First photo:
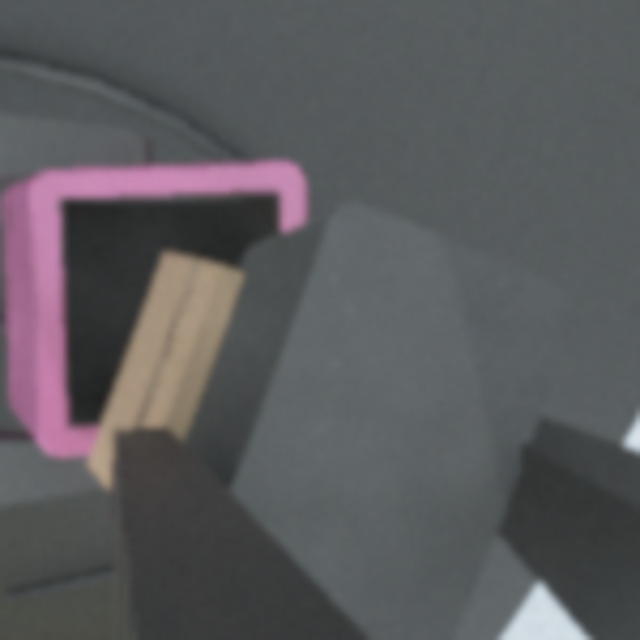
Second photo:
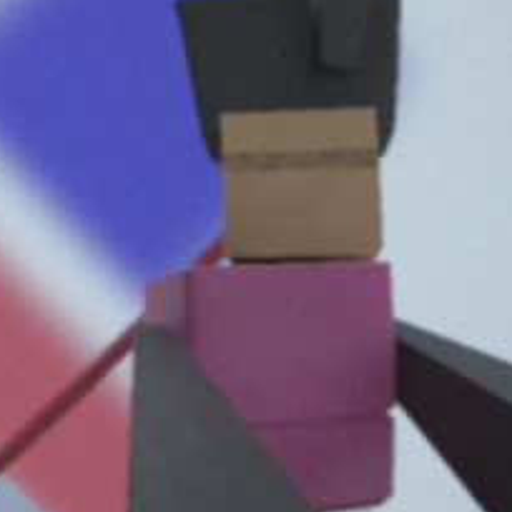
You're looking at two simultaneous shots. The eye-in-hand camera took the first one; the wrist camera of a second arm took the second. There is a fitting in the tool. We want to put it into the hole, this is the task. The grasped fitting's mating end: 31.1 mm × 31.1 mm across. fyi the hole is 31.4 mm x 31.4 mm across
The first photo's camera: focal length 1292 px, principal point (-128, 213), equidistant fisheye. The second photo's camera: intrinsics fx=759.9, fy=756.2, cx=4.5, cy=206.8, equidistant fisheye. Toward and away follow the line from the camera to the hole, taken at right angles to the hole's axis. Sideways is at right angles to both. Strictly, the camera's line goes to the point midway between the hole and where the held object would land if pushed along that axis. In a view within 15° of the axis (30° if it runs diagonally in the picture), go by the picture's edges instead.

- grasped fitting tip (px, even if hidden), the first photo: (223, 391)
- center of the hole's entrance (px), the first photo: (175, 308)
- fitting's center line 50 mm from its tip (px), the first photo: (358, 468)
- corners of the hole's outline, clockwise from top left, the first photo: (61, 201), (276, 192), (283, 411), (69, 425)
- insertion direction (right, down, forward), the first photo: [0.01, 0.02, 1.00]
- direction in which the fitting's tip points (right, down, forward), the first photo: [-0.02, -0.03, 1.00]
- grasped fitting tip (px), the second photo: (302, 265)
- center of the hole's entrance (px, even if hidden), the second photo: (259, 273)
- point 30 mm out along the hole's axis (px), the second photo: (250, 125)
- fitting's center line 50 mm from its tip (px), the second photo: (291, 44)
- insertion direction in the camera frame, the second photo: [0.01, 0.99, -0.17]
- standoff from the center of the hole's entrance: 0.2 cm
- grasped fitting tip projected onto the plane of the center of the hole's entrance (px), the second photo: (302, 273)
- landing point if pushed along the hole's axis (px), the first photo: (220, 390)

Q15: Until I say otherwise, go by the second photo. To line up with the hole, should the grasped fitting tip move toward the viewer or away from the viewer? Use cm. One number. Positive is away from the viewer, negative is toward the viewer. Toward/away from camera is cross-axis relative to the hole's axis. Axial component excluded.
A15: -1.0

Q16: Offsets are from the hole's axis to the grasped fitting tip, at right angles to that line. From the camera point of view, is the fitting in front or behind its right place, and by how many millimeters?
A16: Behind, 10 mm

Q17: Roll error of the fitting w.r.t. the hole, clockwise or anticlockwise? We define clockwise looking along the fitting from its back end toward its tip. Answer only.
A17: clockwise

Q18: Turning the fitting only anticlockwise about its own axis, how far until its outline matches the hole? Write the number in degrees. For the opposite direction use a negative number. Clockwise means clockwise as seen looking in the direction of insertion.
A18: +21.7

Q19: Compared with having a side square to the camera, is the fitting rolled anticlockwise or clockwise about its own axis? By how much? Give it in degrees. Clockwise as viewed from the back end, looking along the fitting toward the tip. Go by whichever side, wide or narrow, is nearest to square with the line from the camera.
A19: anticlockwise, 1.1 degrees

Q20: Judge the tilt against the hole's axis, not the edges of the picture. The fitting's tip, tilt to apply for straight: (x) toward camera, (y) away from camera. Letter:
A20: y

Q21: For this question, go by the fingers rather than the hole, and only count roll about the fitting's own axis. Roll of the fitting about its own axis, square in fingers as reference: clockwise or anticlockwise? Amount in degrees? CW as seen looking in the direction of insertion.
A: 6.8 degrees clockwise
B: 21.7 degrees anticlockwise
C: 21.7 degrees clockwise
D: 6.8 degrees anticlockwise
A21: C

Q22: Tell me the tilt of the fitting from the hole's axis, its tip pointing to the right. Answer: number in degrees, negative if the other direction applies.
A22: -2.3

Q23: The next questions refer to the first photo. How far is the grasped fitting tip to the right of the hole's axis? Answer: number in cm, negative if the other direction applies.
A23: +0.7
